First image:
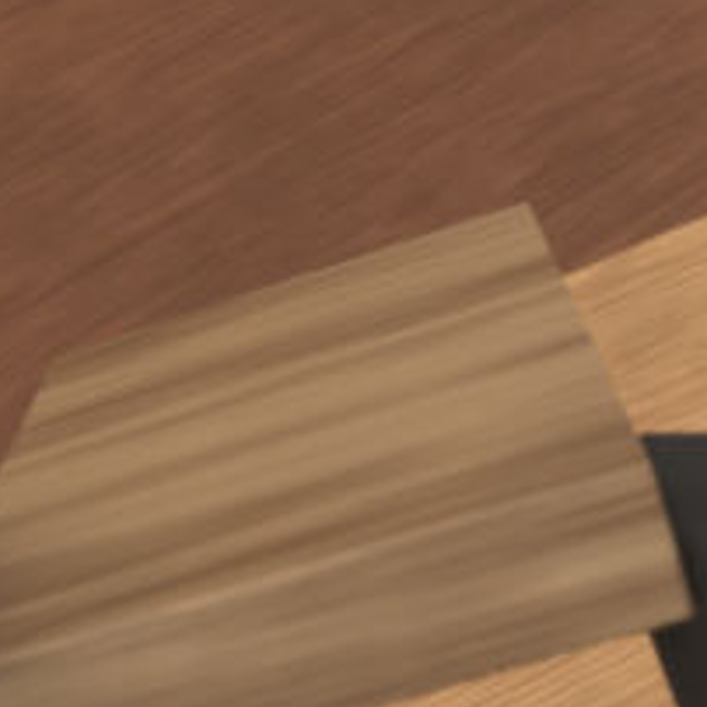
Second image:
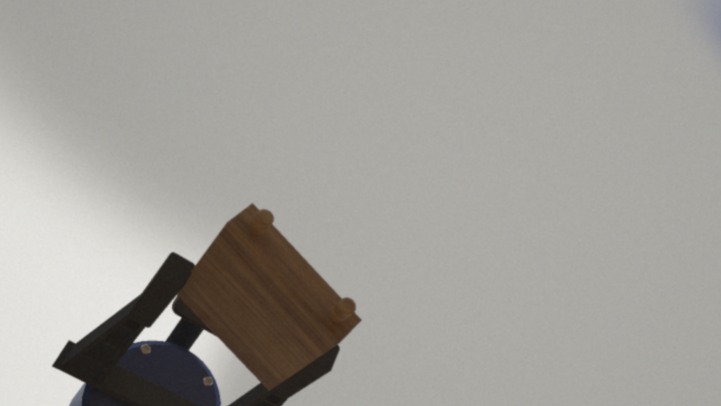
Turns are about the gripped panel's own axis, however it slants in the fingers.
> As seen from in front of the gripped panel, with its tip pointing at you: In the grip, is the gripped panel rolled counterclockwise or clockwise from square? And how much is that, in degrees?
clockwise, 19°
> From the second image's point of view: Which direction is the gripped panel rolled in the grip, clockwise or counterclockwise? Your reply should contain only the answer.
clockwise
